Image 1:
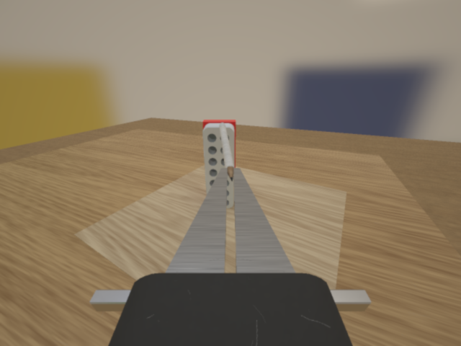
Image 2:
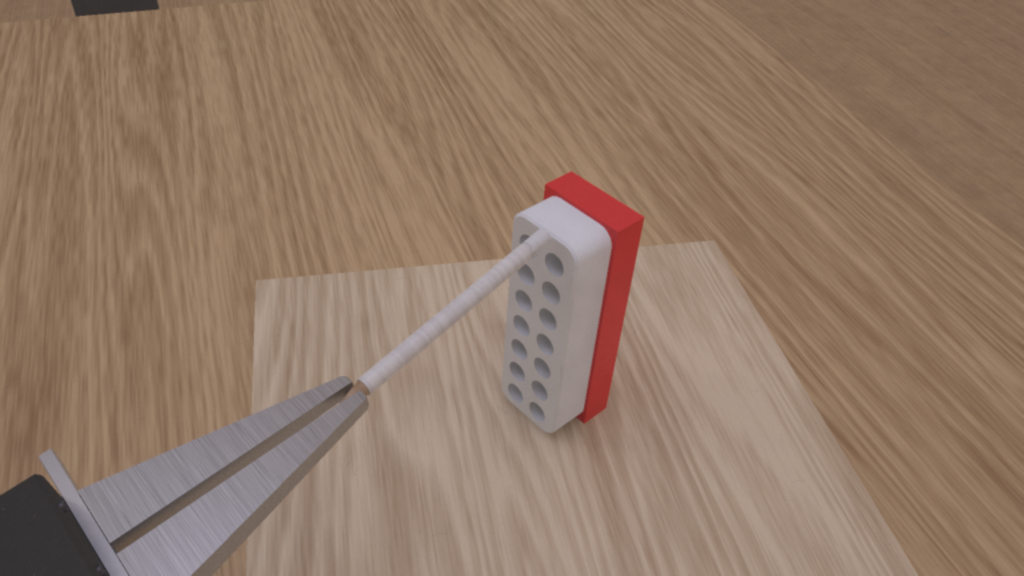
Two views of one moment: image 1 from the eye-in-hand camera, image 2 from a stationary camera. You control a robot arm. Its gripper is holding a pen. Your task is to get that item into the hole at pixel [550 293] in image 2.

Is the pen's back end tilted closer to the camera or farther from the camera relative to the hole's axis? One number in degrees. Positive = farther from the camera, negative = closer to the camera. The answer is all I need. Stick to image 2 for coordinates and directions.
3

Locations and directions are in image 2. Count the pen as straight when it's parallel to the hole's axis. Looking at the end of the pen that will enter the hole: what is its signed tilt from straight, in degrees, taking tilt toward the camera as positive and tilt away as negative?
3°

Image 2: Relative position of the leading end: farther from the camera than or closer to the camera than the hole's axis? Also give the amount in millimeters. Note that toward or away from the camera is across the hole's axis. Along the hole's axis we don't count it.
closer, 30.0 mm
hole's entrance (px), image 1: [224, 150]
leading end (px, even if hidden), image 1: [222, 125]
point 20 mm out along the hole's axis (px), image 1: [224, 154]
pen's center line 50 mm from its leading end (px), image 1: [224, 139]
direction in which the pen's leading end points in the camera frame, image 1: [-0.10, -0.55, 0.83]
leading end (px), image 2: [545, 235]
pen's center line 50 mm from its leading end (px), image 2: [478, 291]
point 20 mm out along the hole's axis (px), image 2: [524, 308]
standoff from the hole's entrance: 5.8 mm
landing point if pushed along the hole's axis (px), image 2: [553, 231]
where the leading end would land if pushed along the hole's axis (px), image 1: [222, 124]

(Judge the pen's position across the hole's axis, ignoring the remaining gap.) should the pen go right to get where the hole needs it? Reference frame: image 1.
yes
